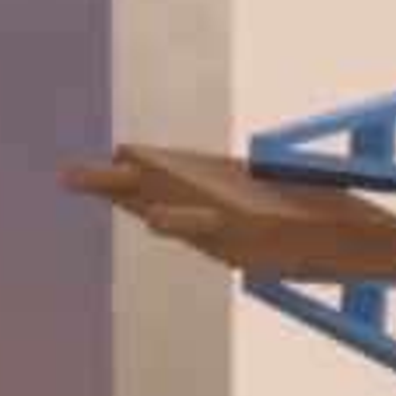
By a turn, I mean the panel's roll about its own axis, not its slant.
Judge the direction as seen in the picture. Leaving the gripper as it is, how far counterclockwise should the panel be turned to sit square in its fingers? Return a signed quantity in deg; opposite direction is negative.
20

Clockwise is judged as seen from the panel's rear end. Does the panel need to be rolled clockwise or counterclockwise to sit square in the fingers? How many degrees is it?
20° clockwise

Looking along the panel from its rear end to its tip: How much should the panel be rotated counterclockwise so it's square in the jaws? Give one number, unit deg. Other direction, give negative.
-20

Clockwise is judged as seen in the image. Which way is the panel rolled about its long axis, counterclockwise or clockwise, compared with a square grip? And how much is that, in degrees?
20° clockwise
